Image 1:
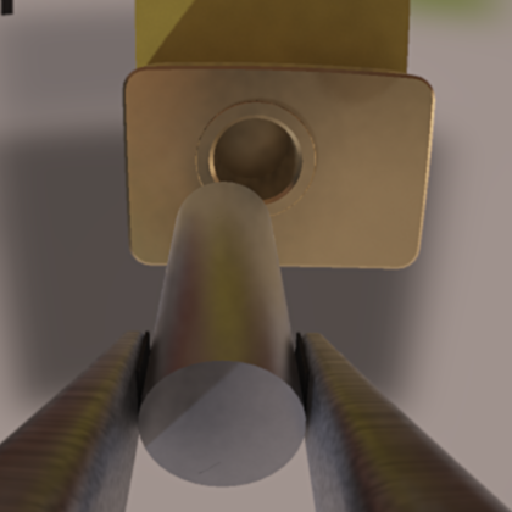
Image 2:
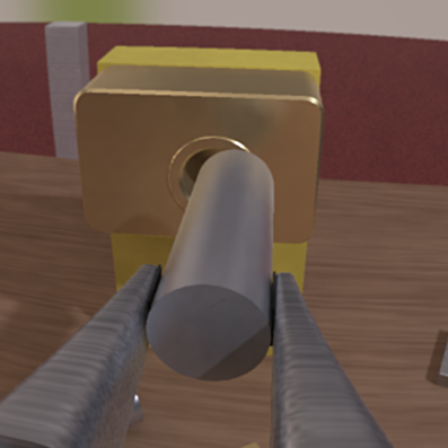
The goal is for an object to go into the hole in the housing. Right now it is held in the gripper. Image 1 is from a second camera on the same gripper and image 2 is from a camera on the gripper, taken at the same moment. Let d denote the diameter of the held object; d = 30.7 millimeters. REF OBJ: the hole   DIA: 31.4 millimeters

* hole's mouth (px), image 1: (256, 160)
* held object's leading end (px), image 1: (223, 227)
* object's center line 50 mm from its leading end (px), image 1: (223, 303)
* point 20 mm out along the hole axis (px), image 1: (259, 172)
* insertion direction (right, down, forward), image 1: [0.02, -0.44, 0.90]
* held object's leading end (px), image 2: (235, 185)
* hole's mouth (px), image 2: (214, 180)
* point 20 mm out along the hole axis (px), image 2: (210, 201)
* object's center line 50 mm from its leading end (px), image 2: (224, 246)
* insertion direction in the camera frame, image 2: [0.06, -0.34, 0.94]
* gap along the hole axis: 33 mm
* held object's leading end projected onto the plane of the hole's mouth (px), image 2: (240, 151)
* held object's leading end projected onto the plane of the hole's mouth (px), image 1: (223, 200)
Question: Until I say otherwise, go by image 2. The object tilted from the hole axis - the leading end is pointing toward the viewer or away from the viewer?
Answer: away
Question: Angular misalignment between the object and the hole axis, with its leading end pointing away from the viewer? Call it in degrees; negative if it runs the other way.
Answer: +5
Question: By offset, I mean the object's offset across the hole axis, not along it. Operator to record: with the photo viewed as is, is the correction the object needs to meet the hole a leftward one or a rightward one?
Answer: Leftward
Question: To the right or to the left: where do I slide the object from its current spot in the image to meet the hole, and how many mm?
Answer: To the left, 9 mm
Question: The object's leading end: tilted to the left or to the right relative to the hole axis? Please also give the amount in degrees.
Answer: right, 1 deg
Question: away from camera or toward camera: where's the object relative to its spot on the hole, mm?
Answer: toward camera, 17 mm
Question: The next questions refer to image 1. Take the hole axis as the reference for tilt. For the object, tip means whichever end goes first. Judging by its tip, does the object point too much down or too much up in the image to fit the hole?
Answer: up
